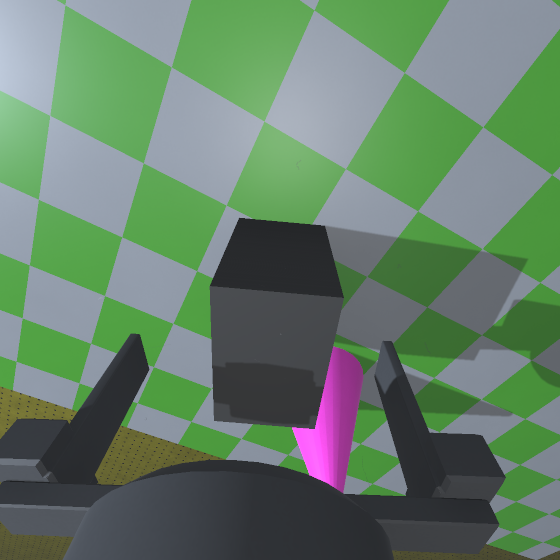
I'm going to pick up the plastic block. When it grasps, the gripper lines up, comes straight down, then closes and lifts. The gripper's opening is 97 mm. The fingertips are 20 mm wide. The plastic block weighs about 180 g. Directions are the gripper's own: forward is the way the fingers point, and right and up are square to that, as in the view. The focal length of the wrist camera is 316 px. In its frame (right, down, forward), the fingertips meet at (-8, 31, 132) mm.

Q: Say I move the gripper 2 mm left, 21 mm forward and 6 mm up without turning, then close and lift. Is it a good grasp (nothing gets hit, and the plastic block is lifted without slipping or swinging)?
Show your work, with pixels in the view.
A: Open fingertips: (157, 309) and (365, 315)
Their height above the table: 34 mm
Way in: clear.
The fingers overlap it by 33 mm from their tips.
Width at the pads: 43 mm
Once gripped, the pads press on it head-on.
Weight: about 180 g
Center of mass: (274, 315), 2 mm horizontally from the middle of where it's gripped
The pads can hold that.
Answer: Yes.

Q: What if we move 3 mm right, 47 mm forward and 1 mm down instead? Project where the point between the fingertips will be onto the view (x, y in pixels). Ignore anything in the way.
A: (272, 295)

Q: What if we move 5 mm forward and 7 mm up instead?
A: (261, 333)
